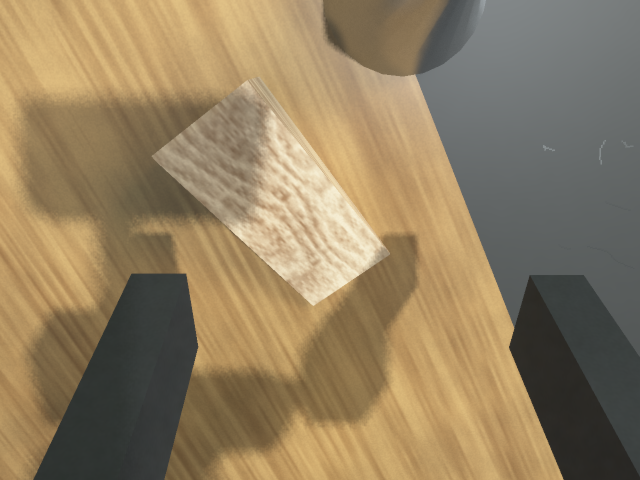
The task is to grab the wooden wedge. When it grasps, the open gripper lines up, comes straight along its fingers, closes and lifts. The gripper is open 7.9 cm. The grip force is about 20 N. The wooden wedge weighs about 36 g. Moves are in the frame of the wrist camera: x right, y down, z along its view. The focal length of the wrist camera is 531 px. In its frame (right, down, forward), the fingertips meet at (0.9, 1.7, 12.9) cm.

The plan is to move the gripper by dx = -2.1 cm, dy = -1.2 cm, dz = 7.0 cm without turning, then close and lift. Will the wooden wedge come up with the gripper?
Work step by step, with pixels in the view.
Open fingertips: (181, 252) and (391, 253)
Their height above the table: 1.0 cm
Way in: clear.
The fingers overlap it by 0.7 cm from their tips.
They meet a corner or a slope.
That's too steep for friction to hold.
Answer: No.

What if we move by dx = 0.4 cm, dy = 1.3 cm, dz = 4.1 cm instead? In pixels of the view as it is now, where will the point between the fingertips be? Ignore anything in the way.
(358, 334)

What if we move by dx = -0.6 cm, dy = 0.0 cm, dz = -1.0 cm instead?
(331, 316)

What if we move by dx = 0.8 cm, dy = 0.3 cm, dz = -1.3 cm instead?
(395, 332)

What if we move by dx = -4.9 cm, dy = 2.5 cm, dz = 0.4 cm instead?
(161, 408)

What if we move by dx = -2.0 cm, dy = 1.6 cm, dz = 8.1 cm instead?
(291, 322)

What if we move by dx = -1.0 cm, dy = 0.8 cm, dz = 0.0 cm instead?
(315, 341)

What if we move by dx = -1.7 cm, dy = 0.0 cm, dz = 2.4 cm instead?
(291, 299)
